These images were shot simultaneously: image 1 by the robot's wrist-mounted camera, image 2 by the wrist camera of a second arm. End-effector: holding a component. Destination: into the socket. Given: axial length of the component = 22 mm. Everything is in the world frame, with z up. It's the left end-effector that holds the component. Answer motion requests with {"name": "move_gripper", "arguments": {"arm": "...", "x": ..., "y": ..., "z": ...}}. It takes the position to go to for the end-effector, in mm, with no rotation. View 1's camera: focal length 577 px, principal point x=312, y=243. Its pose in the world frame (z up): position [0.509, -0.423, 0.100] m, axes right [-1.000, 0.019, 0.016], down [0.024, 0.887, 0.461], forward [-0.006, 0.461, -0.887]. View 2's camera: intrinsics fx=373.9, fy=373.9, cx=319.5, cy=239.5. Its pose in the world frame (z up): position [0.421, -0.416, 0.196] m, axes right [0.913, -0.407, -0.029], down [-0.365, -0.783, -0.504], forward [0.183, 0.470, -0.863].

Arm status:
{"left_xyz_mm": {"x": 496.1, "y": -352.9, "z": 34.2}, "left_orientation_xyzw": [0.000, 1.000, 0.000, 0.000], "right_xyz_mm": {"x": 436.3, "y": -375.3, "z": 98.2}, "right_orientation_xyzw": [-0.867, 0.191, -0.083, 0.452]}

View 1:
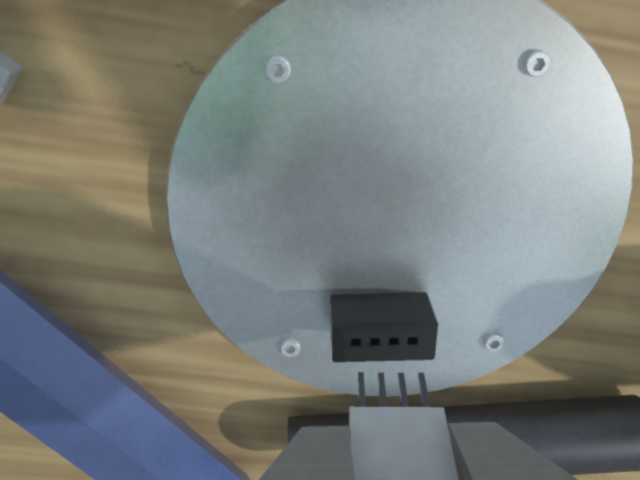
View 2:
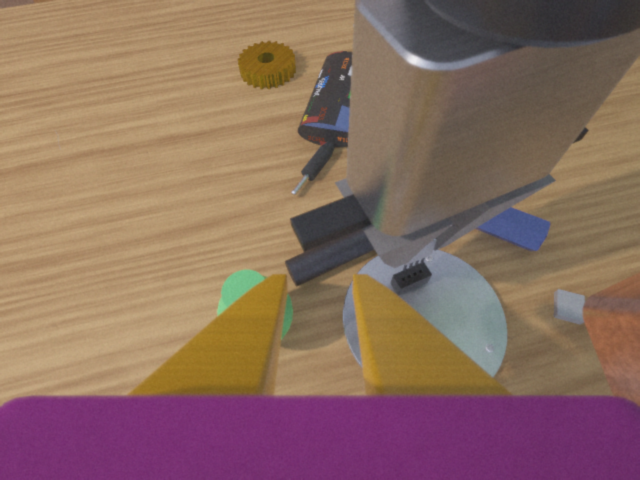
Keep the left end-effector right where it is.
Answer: {"name": "move_gripper", "arguments": {"arm": "left", "x": 496.1, "y": -352.9, "z": 34.2}}

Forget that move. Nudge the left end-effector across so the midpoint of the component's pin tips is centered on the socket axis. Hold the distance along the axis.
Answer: {"name": "move_gripper", "arguments": {"arm": "left", "x": 496.3, "y": -354.4, "z": 34.2}}
